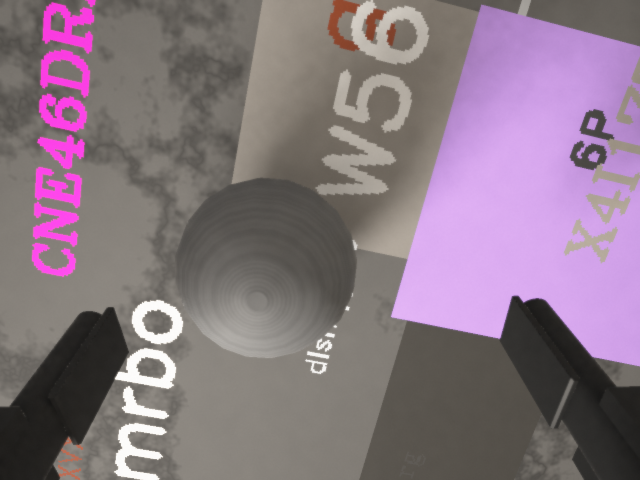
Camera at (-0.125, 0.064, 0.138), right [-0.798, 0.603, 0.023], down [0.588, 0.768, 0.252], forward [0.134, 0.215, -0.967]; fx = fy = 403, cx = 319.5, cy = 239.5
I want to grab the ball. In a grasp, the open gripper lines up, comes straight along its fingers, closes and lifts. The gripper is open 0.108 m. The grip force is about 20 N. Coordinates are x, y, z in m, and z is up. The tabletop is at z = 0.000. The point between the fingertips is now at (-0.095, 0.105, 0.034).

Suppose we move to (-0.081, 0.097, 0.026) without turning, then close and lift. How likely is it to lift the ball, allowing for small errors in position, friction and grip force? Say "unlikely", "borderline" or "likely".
borderline
